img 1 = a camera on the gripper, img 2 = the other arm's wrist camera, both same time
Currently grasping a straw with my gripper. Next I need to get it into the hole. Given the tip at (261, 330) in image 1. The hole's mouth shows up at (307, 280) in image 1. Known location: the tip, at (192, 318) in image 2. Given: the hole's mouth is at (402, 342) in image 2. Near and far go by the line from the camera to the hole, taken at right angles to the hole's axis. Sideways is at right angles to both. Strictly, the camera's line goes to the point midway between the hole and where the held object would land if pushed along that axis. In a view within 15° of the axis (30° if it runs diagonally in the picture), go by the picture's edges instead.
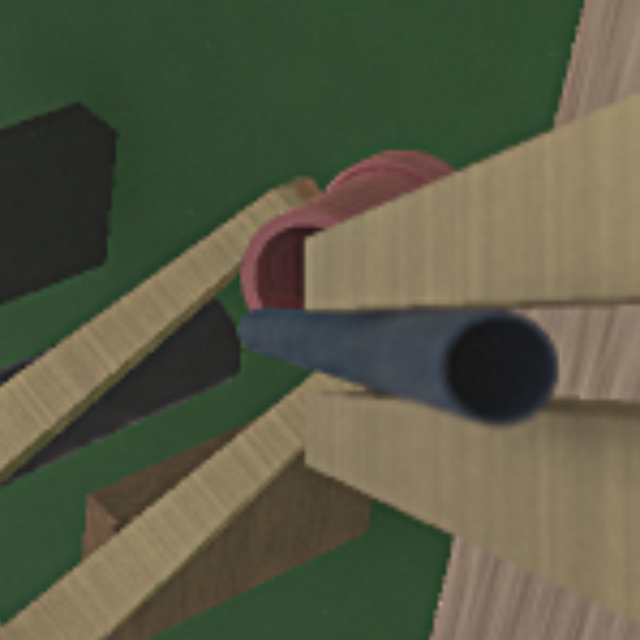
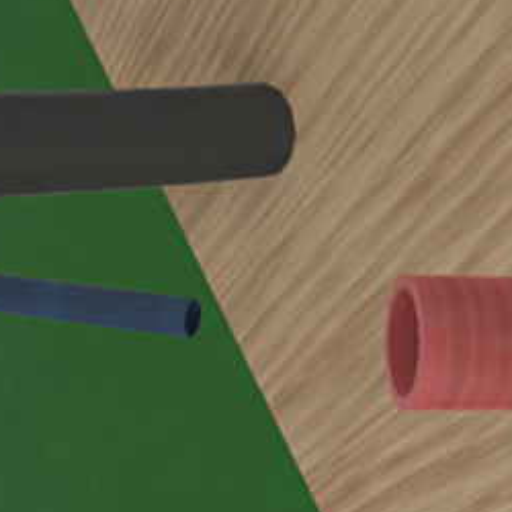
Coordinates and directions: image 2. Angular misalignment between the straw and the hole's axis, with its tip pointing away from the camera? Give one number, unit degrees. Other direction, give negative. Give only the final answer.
-29

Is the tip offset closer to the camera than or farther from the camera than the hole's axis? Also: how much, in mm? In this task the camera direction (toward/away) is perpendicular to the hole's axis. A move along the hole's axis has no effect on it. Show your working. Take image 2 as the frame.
Image 2: tip at (192, 318), hole at (402, 342)
Image 1: tip at (261, 330), hole at (307, 280)
Let g be the gap along the axis, d the offset away from image 2's camera, and s the offset downward in image 2
s ≈ -3.1 mm
In image 2 it looks 29.2 mm out along the axis: 0.96 g + 0.29 d = 29.2
In image 1 it looks 7.9 mm out along the axis: 0.42 g - 0.9 d + 0.14 s = 7.9
Solving: g = 29.1 mm, d = 4.3 mm
=> Farther, 4.3 mm

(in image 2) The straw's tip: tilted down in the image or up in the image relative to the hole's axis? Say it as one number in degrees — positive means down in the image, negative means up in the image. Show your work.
Tip at (192, 318)
20 mm back along its center line: (66, 301)
If it were straight, that would be at (43, 316)
The difference has a component of 15.9 px up in the image
At about 7.16 px/mm, that's 15.9 / 7.16 = 2.2 mm
Its rear end leans asin(2.2 / 20) = 6° that way, so its tip points down in the image
=> +6

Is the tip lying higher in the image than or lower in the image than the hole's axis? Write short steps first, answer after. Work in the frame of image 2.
Tip at (192, 318), hole at (402, 342)
Gap along the axis ≈ 29.2 mm
Pushed straight in, it lands at (394, 320)
Its miss has a component of 21.5 px up in the image
Scale that way ≈ 6.98 px/mm
Offset = 21.5 / 6.98 = 3.1 mm
=> Higher
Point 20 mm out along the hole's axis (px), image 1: (250, 314)
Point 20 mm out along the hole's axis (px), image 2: (262, 341)
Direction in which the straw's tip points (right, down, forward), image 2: [0.95, 0.12, -0.28]
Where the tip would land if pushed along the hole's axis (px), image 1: (344, 279)

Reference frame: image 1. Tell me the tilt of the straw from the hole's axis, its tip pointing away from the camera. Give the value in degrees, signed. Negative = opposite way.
+29

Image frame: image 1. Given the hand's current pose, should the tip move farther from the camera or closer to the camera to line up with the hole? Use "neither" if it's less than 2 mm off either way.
Farther

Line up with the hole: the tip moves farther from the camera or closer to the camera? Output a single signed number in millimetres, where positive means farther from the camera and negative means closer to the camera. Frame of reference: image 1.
+4.7
